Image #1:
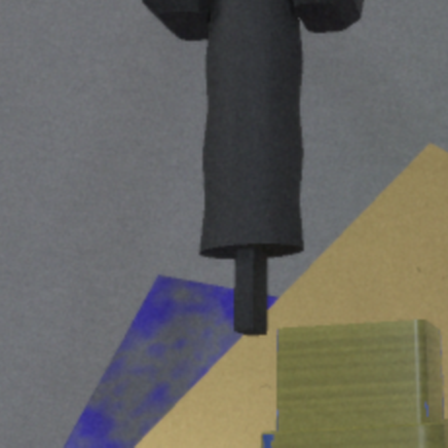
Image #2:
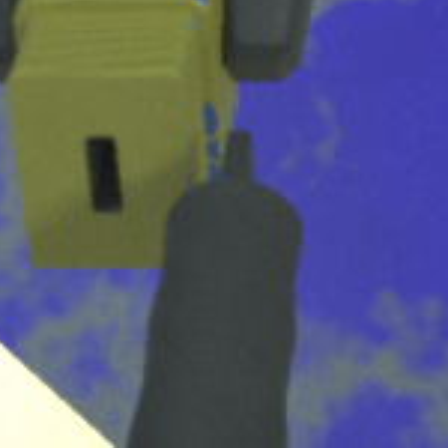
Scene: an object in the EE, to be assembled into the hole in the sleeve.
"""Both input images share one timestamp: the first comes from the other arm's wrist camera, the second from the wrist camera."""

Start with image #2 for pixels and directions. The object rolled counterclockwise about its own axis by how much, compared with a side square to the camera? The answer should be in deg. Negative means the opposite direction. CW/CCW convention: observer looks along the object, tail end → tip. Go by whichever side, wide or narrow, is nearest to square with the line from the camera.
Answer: 10
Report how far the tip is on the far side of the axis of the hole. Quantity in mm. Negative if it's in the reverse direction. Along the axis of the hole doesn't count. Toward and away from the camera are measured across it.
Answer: -4.2
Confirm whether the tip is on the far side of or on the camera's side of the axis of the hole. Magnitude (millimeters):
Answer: 4.2 mm to the camera's side
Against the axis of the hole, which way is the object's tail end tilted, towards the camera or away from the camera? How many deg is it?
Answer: 1° away
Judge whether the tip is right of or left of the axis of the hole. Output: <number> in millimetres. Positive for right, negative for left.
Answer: 11.9
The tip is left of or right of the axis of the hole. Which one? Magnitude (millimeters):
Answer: 11.9 mm right
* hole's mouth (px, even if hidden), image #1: (364, 329)
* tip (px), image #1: (250, 333)
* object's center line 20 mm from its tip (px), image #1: (253, 154)
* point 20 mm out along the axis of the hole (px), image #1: (361, 151)
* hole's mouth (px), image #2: (103, 175)
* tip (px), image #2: (242, 164)
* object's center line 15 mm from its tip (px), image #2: (227, 287)
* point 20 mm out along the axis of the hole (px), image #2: (62, 341)
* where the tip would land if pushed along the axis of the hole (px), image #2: (242, 162)
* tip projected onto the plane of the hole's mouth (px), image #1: (250, 335)
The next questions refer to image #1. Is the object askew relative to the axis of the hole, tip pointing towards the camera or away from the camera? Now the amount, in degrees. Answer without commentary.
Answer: 1° towards
